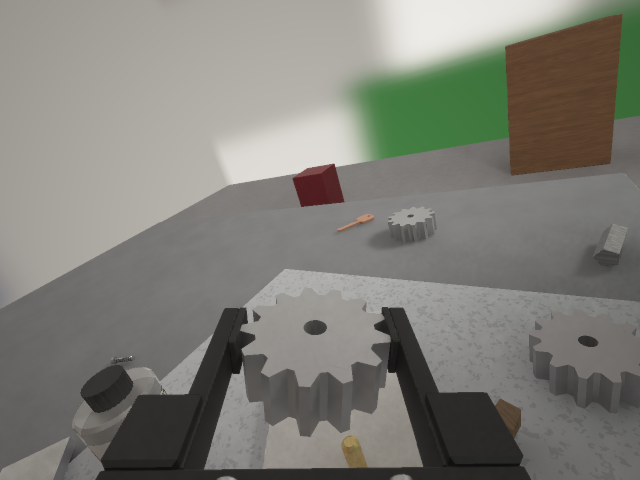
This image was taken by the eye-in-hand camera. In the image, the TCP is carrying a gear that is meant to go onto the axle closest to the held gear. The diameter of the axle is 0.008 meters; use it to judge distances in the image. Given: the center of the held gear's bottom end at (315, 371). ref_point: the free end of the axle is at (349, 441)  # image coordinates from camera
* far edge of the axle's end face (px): (347, 437)
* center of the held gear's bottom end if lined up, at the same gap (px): (322, 369)
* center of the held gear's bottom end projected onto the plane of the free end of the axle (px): (342, 444)

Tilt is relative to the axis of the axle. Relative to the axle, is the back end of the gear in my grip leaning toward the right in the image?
Yes

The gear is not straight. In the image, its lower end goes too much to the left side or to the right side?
left

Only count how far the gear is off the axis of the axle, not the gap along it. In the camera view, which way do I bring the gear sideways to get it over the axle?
To the right
